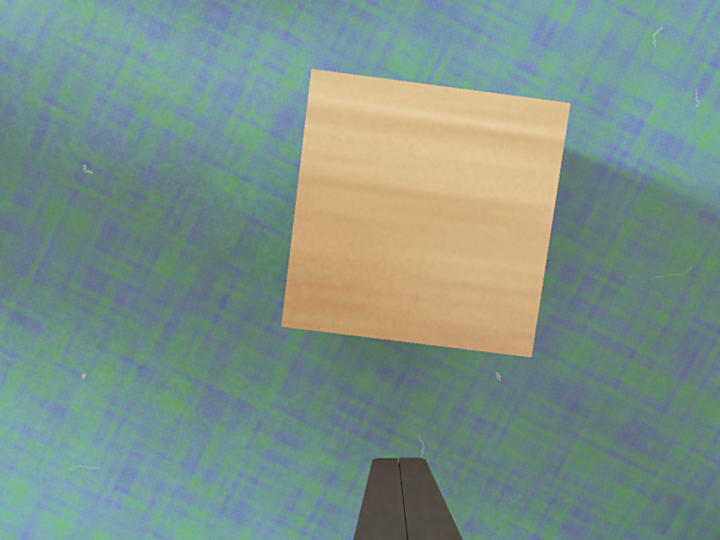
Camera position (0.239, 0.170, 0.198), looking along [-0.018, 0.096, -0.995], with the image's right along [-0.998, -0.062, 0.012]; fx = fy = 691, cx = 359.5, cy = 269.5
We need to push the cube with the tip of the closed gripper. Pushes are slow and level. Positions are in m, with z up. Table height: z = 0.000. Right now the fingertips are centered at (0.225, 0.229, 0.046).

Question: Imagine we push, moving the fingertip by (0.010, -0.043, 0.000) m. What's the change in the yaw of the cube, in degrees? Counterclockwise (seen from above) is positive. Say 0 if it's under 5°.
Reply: -9

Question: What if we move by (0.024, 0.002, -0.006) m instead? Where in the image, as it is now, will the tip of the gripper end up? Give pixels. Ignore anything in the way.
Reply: (293, 458)

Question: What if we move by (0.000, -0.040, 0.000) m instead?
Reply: (410, 291)

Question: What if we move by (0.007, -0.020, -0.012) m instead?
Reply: (373, 363)
